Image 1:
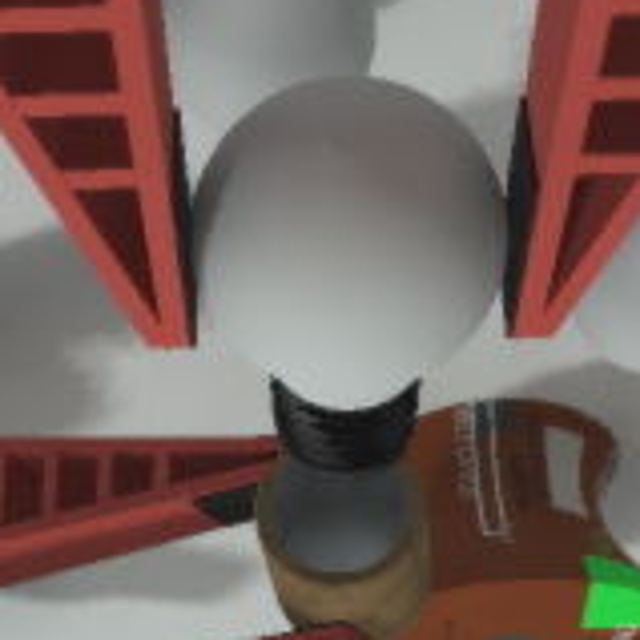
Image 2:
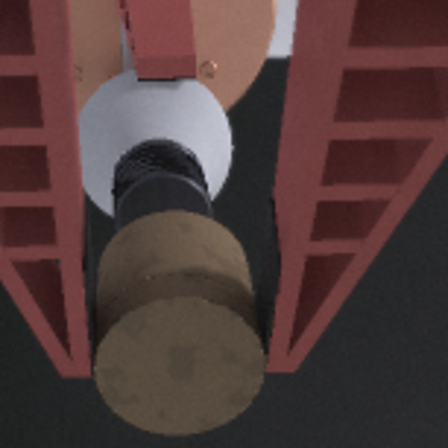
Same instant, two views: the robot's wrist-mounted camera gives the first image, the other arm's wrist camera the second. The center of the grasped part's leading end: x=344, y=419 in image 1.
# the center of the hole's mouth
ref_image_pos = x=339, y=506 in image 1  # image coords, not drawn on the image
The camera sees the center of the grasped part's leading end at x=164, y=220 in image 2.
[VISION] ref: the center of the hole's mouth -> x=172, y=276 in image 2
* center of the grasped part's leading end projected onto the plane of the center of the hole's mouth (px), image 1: x=357, y=500
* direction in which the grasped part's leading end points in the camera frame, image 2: [0.04, 0.48, -0.88]
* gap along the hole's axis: 22.5 mm

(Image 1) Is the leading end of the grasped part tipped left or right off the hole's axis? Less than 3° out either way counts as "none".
left

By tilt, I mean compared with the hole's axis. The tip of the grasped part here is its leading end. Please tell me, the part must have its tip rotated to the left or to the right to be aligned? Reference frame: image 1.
To the right.
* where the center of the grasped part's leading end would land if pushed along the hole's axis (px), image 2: x=168, y=290

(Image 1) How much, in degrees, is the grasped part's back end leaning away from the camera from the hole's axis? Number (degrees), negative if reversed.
1

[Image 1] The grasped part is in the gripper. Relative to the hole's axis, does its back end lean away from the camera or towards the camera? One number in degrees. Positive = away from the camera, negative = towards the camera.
1
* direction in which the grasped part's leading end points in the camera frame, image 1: [0.02, 0.57, 0.82]
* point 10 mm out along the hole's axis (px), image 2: x=170, y=243
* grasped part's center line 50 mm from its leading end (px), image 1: x=350, y=144
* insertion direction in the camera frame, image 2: [0.01, 0.55, -0.83]
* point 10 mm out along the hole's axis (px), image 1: x=333, y=472
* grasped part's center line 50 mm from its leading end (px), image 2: x=148, y=125

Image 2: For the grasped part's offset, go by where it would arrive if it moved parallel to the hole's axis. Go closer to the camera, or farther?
Closer.
